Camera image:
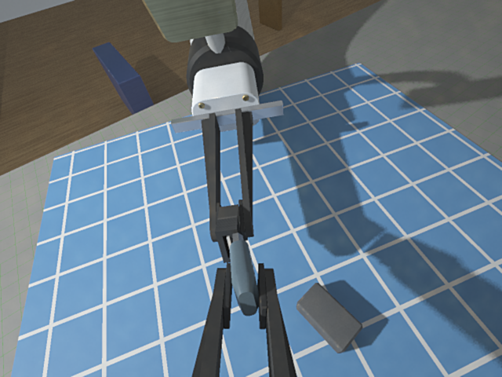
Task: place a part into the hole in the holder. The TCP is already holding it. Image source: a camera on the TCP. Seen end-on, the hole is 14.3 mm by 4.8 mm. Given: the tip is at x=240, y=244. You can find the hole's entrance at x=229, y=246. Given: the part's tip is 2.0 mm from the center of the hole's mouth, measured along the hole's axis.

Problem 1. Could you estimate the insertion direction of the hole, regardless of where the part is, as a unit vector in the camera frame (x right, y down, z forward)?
[0.00, -0.46, 0.89]
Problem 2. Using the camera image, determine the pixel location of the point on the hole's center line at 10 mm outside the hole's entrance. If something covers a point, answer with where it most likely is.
x=228, y=261
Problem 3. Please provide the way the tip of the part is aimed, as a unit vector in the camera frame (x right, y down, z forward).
[-0.10, -0.34, 0.94]
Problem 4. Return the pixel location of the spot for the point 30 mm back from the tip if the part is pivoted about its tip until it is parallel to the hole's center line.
x=238, y=298
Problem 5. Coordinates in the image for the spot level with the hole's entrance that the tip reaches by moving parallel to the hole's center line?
x=240, y=242
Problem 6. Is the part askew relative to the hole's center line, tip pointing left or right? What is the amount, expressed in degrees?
Left, 5 degrees
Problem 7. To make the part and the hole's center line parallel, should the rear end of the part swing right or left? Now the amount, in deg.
Left, 5 degrees
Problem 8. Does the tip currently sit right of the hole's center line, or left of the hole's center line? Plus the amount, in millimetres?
Right, 5 mm
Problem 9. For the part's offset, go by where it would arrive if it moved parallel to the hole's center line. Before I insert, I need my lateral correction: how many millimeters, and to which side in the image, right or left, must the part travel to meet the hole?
5 mm, left
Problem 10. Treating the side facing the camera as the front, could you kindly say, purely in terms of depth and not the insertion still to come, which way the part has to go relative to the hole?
Toward the back
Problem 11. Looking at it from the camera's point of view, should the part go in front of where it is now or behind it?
behind
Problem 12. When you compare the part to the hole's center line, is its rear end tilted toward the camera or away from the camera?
Toward
